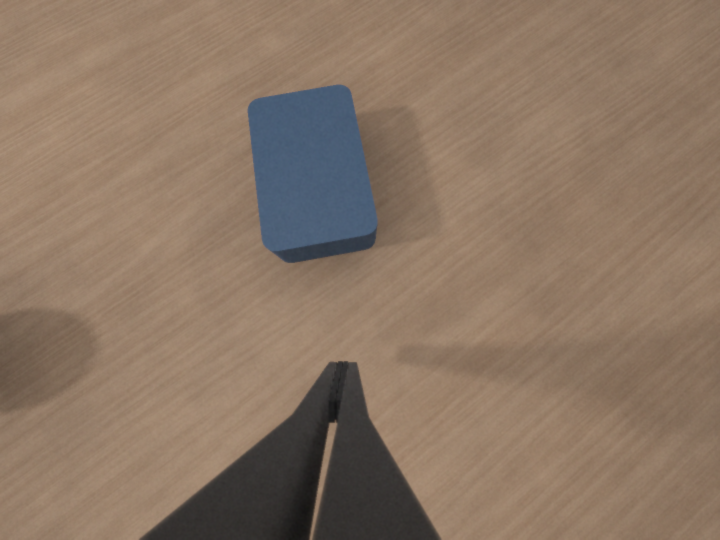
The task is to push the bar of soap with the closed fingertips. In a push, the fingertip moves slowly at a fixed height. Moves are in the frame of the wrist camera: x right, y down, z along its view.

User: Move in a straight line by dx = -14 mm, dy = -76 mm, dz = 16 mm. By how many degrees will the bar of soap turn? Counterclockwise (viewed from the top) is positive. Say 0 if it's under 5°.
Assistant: 0
